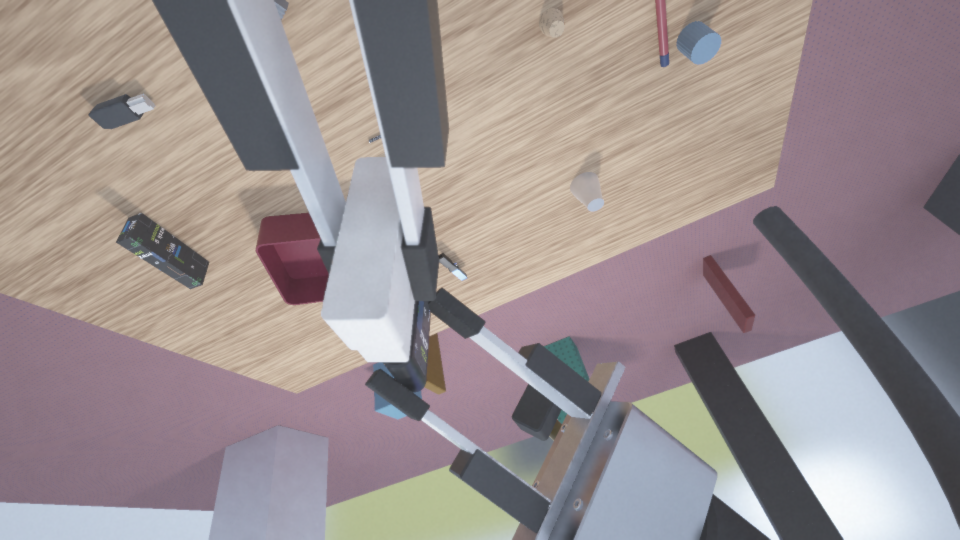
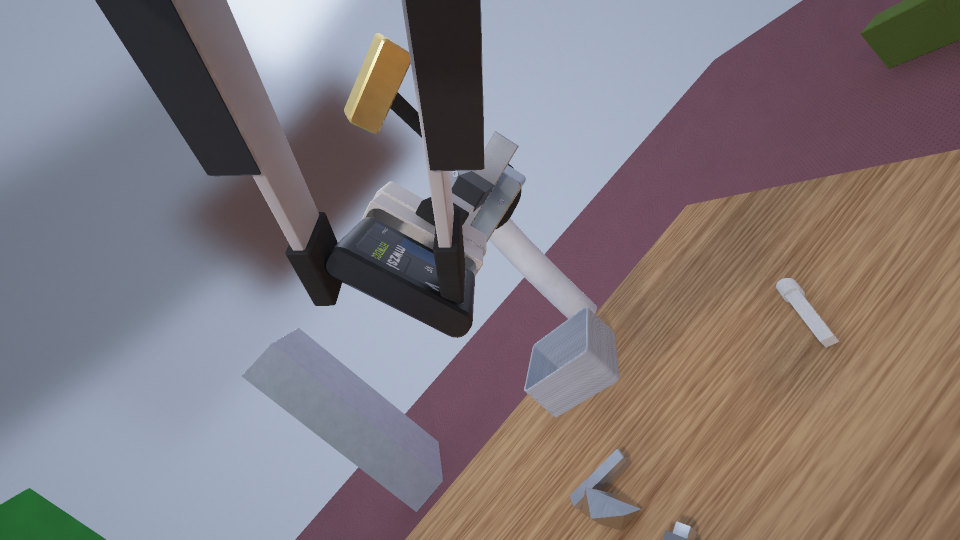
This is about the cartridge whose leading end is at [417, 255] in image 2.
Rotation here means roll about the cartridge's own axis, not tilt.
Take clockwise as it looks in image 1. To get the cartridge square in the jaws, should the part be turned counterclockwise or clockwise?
clockwise
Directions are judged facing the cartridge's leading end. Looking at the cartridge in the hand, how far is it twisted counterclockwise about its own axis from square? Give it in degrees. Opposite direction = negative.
+32
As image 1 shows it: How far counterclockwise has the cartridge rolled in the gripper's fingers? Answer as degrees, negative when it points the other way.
+32
